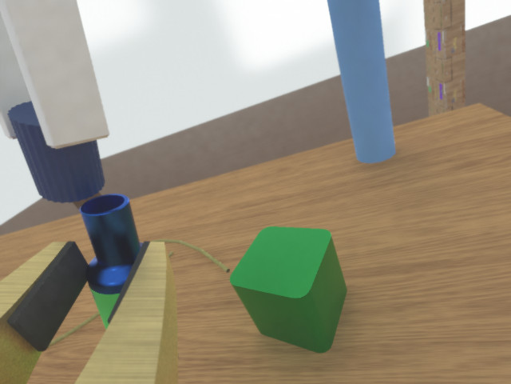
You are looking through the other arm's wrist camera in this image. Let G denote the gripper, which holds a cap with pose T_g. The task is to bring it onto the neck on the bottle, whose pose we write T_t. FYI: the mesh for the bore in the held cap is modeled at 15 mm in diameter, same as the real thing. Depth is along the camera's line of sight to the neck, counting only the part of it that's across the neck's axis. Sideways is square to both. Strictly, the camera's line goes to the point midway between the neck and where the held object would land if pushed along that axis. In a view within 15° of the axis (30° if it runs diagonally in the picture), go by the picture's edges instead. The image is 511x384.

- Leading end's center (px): (73,184)
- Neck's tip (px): (104,203)
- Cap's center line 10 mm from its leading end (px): (65,158)
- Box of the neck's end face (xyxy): [79, 193, 128, 214]
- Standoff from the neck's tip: 2.8 mm
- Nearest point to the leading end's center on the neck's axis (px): (102,195)
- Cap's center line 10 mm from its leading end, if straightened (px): (62,155)
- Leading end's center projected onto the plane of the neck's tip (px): (75,192)
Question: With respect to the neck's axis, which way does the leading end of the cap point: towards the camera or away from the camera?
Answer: Away
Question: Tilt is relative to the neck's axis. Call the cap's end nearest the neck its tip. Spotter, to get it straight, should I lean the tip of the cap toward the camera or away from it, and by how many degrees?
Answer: Toward the camera, 14°
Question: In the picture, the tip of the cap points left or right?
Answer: left
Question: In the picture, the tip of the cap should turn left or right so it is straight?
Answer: right
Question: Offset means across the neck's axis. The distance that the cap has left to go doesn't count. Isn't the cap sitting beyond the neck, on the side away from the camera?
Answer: Yes
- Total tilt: 14 degrees
